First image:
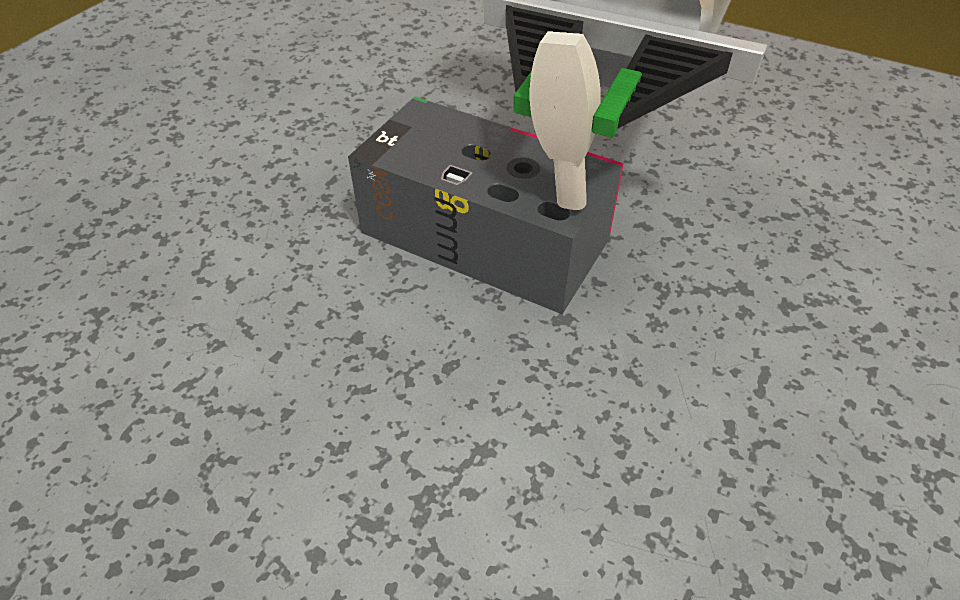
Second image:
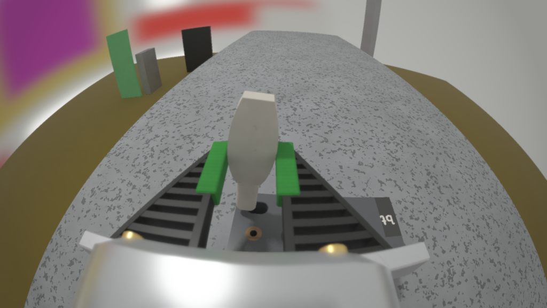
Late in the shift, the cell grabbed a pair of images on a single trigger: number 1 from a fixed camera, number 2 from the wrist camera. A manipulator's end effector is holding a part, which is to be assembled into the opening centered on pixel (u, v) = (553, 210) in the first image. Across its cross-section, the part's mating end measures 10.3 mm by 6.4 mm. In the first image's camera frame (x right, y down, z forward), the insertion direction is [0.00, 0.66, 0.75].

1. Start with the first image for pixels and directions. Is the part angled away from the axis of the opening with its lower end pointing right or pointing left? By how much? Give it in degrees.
Right, 8.5 deg

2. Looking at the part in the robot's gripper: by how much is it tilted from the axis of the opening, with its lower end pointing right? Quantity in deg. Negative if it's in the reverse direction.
8.5

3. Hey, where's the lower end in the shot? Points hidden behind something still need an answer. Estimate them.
[571, 203]

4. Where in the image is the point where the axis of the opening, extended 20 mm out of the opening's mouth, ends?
[558, 164]

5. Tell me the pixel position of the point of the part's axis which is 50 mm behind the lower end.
[563, 70]

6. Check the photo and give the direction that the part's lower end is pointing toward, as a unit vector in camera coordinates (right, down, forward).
[0.14, 0.68, 0.72]

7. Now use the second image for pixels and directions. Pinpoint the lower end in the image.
[245, 205]

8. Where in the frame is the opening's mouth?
[257, 207]

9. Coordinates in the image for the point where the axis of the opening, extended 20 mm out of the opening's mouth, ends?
[255, 183]

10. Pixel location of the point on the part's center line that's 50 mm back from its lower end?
[255, 121]

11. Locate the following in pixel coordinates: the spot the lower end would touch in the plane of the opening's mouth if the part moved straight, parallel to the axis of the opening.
[246, 209]

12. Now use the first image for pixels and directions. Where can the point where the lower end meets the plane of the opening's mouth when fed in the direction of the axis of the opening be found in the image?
[570, 212]

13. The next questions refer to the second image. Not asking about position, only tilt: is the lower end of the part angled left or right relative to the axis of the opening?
Left
